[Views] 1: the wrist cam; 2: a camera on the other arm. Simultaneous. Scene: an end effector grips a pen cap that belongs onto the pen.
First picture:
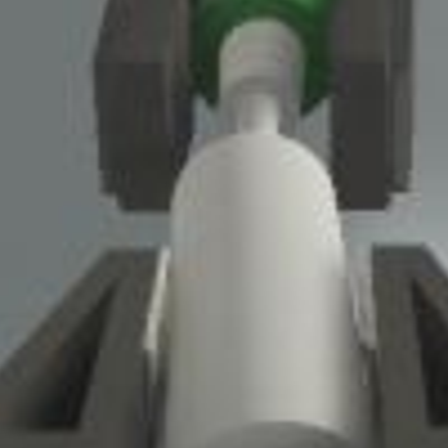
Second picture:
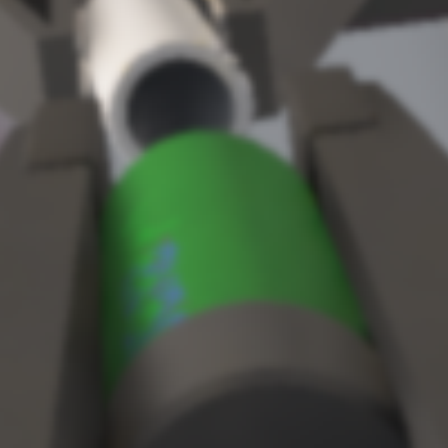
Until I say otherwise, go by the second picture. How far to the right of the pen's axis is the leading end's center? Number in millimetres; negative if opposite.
-0.4
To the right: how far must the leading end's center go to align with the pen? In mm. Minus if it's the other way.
+0.4
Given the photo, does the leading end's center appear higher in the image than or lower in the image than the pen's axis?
higher
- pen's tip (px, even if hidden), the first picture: [255, 153]
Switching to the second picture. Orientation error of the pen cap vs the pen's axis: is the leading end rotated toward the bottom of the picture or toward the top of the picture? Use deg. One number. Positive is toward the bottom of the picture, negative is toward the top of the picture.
-1
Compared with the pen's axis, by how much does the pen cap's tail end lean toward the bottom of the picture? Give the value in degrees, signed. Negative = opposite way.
+1
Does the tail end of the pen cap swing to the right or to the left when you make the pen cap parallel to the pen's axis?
right
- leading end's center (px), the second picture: [180, 111]
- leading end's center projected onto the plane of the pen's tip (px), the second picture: [187, 145]
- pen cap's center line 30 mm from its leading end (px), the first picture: [267, 394]
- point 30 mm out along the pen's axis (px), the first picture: [244, 312]
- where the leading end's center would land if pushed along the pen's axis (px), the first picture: [257, 143]
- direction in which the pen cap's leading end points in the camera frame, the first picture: [-0.01, -0.37, 0.93]
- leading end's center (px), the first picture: [253, 204]
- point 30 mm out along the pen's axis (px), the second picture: [175, 84]
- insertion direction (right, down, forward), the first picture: [0.05, -0.37, 0.93]
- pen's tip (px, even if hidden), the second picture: [191, 155]
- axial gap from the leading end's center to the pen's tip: 13.1 mm
